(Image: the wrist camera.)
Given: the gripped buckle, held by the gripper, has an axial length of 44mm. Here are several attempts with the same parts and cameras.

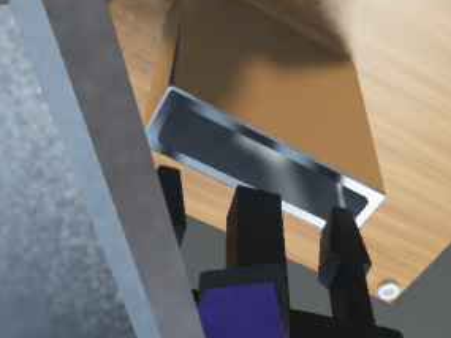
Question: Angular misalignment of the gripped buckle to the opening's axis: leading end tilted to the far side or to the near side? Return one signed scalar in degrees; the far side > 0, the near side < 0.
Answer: 1
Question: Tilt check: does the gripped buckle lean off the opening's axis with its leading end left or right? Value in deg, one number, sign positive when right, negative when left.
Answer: -1
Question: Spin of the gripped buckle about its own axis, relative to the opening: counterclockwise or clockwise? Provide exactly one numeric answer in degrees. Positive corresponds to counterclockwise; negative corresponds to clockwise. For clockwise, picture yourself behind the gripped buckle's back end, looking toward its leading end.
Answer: 14
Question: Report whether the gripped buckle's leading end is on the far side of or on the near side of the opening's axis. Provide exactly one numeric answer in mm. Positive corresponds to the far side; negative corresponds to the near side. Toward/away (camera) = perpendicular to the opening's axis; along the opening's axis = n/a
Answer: 2.8
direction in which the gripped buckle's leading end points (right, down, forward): [-0.04, -0.65, 0.76]

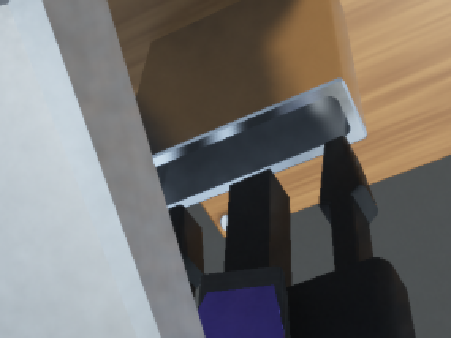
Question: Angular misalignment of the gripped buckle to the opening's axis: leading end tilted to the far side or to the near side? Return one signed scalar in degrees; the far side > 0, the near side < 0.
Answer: -3
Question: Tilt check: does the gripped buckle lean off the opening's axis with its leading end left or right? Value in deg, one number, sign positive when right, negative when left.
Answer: 0
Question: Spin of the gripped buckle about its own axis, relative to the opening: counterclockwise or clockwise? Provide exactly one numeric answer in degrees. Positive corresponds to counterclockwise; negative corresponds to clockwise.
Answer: 3
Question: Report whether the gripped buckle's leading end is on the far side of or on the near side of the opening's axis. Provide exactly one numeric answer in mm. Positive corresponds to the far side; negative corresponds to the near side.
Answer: 1.6
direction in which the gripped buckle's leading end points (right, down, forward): [0.00, -0.71, 0.70]

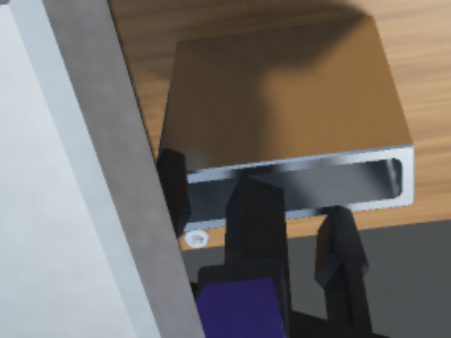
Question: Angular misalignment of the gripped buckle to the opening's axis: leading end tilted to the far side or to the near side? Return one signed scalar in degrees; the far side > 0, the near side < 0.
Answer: -1
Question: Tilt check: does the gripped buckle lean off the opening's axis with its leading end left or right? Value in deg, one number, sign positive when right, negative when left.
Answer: 0
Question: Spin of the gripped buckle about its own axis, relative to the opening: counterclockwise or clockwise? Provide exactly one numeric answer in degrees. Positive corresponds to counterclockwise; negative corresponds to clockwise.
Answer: -31
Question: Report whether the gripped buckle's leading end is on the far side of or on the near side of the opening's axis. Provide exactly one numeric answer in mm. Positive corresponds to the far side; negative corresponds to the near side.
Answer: 0.2
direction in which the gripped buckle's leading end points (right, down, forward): [-0.03, -0.69, 0.73]

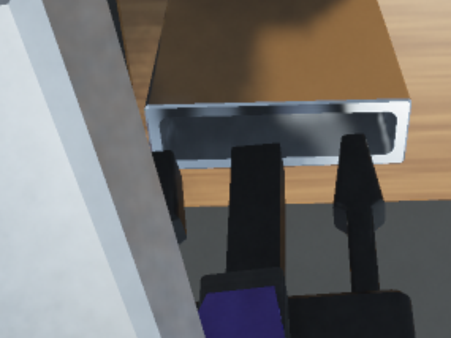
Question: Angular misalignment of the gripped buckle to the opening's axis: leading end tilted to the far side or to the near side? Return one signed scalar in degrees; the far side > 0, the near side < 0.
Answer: -14
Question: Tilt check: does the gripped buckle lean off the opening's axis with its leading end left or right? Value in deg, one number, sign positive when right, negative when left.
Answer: 2
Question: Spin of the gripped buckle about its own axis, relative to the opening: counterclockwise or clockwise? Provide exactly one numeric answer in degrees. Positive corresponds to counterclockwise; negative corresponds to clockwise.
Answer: 7
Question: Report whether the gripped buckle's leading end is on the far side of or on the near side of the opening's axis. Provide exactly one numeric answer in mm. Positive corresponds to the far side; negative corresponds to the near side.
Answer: -0.1
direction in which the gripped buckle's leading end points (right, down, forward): [0.00, -0.83, 0.55]

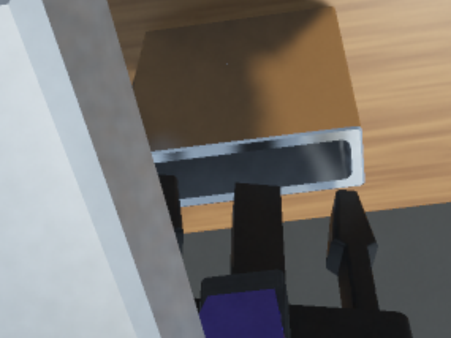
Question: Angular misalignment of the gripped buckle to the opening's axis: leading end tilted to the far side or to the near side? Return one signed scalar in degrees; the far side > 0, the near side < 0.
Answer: 0
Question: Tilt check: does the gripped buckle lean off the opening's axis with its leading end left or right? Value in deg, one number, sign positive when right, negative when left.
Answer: 0
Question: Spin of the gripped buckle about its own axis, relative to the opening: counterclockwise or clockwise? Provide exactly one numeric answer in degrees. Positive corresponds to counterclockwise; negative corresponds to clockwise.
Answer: -14
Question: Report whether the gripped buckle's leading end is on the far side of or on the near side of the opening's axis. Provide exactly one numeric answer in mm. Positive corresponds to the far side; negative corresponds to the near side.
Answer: 0.3
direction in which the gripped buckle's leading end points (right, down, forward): [-0.03, -0.67, 0.74]

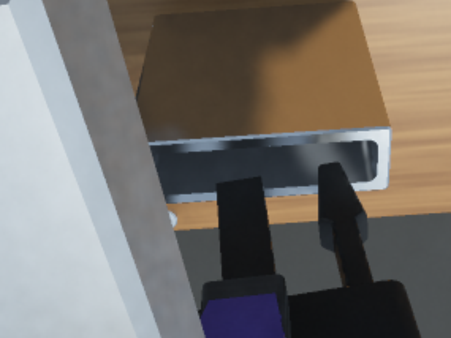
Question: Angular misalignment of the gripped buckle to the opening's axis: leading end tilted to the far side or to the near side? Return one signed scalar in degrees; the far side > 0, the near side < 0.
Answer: -2
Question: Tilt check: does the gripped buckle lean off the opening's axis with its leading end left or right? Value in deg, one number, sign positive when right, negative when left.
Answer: -4
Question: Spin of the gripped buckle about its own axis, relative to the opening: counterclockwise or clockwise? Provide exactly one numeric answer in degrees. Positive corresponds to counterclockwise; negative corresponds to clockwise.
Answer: 4
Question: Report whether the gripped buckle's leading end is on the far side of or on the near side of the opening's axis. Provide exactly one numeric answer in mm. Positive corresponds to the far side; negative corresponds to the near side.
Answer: 4.2
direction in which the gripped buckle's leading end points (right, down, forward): [-0.10, -0.69, 0.72]
